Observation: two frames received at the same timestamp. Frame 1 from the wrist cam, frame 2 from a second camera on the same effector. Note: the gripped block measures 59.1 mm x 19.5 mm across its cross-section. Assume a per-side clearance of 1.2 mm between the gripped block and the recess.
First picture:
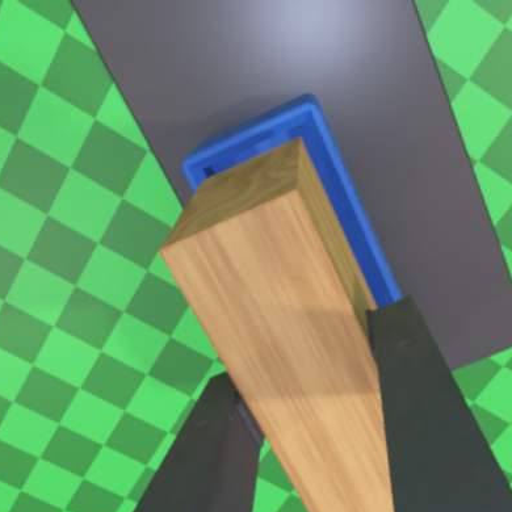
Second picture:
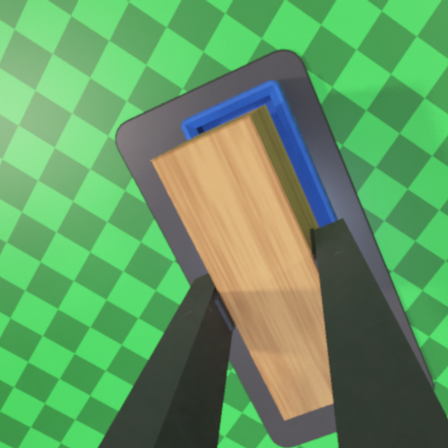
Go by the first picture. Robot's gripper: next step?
It's lined up and straight, so slide it straight in.
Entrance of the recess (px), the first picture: [318, 285]
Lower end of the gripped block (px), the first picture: [318, 296]
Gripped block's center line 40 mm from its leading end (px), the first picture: [321, 402]
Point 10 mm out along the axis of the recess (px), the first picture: [319, 304]
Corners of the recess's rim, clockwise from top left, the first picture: [201, 171], [304, 123], [420, 384], [330, 419]
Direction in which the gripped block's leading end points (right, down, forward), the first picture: [-0.03, -0.40, 0.91]
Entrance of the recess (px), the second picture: [278, 215]
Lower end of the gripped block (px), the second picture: [278, 223]
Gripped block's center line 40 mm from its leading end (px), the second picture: [269, 280]
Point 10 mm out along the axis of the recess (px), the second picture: [277, 225]
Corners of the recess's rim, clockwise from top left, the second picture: [194, 128], [269, 95], [355, 294], [286, 320]
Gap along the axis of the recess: 7 mm
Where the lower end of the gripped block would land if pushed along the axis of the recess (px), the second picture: [279, 217]
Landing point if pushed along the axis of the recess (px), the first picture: [318, 283]
